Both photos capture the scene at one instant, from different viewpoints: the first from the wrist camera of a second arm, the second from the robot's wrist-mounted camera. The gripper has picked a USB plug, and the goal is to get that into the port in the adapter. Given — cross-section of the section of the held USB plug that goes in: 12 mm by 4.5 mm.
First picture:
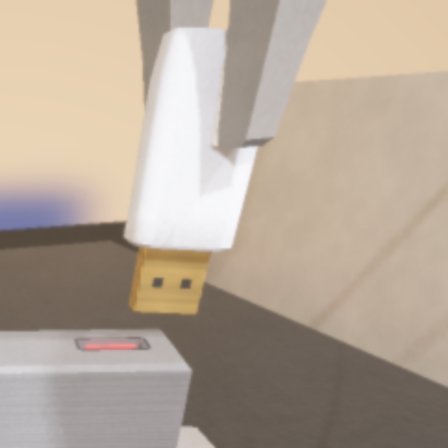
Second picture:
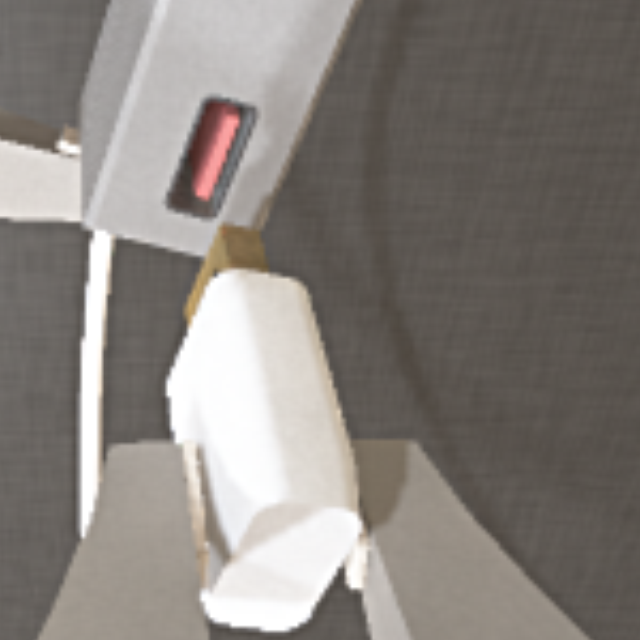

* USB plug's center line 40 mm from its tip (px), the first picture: (215, 56)
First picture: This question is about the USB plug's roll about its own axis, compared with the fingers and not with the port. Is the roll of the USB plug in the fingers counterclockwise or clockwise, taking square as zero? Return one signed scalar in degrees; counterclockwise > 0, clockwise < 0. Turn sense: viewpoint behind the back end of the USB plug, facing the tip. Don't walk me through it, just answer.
-16
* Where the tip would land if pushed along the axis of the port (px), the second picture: (216, 247)
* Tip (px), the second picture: (221, 270)
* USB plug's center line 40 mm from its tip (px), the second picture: (276, 545)
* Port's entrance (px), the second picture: (210, 159)
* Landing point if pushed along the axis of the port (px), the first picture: (158, 334)
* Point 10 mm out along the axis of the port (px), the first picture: (117, 291)
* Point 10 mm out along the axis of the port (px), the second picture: (219, 205)
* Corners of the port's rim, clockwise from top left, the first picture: (76, 339), (142, 338), (148, 348), (80, 349)
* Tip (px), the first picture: (161, 310)
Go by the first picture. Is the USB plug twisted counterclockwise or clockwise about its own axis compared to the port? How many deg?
Counterclockwise, 1°
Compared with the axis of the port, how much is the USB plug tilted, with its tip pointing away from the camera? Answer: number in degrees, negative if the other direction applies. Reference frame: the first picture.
-4
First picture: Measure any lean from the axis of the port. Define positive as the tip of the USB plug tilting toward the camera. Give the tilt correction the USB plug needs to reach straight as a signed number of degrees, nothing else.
-4
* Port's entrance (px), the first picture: (111, 343)
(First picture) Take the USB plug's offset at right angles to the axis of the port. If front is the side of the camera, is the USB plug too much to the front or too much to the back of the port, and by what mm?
Too much to the back, 6.8 mm.
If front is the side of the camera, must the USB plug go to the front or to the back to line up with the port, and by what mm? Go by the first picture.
To the front, 6.8 mm.
